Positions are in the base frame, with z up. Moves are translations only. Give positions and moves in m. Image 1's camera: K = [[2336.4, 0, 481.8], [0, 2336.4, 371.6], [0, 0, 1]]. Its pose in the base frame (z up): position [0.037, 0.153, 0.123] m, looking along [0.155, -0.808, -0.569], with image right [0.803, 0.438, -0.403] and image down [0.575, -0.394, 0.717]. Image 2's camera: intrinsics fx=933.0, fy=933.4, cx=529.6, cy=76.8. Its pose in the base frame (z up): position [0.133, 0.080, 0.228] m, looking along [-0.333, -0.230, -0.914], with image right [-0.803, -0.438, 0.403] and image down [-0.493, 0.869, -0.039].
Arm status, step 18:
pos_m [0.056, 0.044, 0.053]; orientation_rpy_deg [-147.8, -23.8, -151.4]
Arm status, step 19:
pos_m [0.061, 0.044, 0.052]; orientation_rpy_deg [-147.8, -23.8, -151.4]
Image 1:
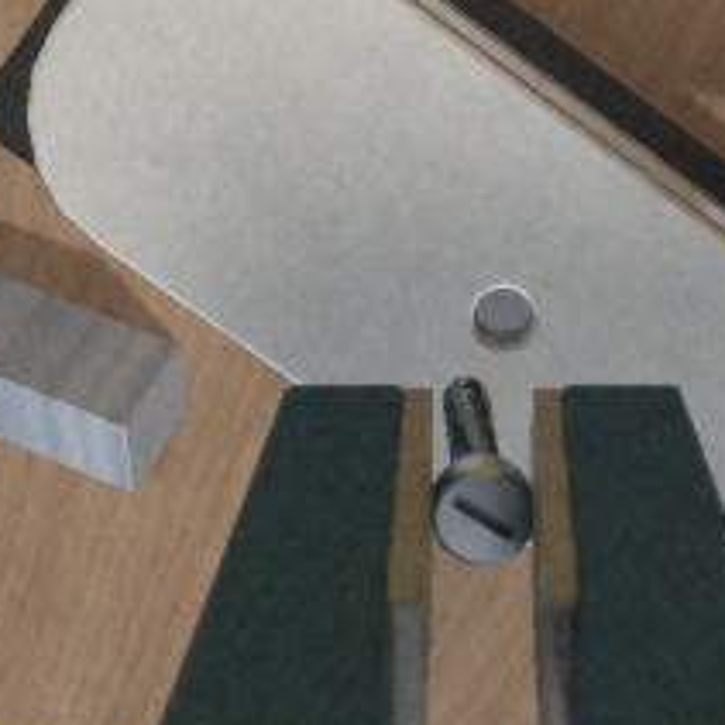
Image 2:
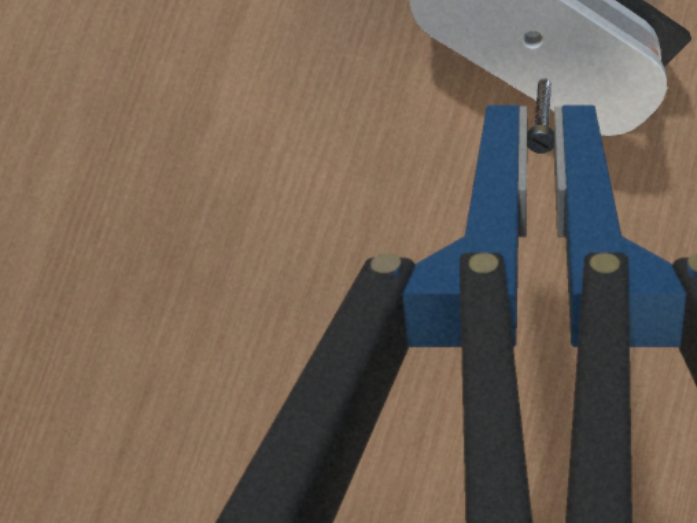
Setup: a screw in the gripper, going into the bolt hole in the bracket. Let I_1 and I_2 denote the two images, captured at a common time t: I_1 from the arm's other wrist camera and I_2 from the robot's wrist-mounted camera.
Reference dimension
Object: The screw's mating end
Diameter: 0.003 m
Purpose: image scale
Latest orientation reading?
[-147.8, -23.8, -151.4]

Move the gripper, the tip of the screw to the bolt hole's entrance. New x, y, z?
[0.063, 0.032, 0.037]
